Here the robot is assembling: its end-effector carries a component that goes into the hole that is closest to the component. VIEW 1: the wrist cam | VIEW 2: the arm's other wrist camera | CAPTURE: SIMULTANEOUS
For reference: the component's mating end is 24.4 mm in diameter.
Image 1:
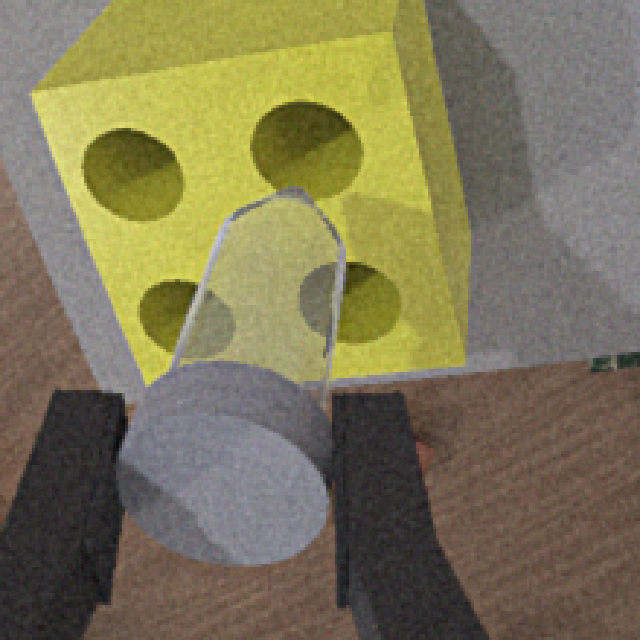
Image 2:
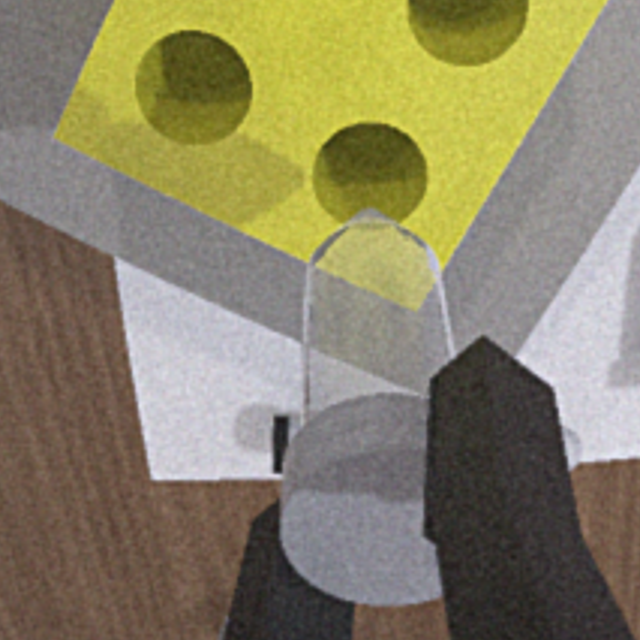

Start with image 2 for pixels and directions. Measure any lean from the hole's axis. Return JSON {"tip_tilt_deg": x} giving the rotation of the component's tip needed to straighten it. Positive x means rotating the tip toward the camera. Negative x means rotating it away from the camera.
{"tip_tilt_deg": -4}
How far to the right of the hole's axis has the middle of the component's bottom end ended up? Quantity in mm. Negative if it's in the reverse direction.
-0.4
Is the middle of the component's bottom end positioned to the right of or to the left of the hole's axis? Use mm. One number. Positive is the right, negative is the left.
-0.4
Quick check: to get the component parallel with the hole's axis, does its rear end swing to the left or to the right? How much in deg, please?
1° left
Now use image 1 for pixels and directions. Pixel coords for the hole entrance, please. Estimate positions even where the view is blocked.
(306, 151)
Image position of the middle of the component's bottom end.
(295, 200)
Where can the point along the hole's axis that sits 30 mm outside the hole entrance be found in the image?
(282, 225)
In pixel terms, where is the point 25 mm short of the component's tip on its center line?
(278, 266)
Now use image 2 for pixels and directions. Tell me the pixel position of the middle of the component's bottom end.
(369, 222)
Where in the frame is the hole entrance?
(370, 177)
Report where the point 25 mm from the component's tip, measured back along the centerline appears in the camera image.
(373, 291)
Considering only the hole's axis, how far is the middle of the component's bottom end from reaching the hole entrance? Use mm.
20.6 mm
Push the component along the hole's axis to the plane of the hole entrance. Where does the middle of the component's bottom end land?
(368, 181)
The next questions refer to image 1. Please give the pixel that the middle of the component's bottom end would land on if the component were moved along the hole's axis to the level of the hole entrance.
(310, 151)
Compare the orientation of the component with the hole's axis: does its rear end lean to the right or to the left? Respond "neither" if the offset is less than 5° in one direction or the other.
neither
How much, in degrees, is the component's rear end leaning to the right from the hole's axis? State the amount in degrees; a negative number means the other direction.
1
